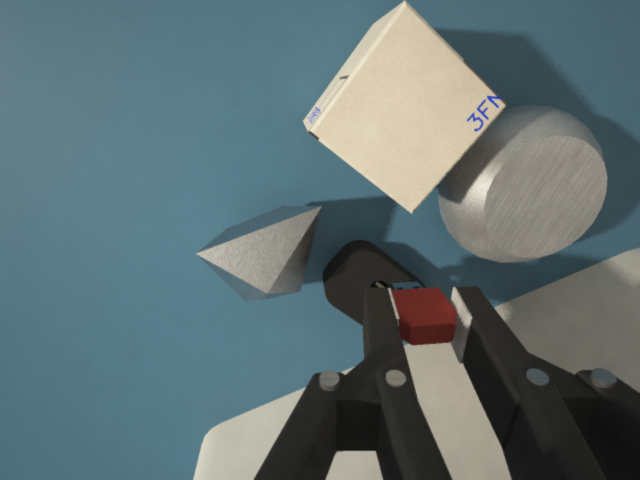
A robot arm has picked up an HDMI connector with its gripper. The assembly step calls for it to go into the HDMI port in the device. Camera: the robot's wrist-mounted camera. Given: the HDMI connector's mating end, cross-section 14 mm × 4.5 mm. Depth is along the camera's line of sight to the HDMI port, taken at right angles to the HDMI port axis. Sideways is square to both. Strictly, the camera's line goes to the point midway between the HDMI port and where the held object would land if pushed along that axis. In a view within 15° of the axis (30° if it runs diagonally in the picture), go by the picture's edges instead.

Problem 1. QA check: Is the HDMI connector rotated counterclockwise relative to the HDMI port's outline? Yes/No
Yes
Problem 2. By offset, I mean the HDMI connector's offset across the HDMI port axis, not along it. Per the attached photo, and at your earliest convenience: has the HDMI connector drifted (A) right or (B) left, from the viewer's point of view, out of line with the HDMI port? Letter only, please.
A
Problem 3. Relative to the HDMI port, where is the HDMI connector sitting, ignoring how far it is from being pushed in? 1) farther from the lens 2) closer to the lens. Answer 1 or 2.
2
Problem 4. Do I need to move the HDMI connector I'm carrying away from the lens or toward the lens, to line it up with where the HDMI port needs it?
I need to move it away from the lens.
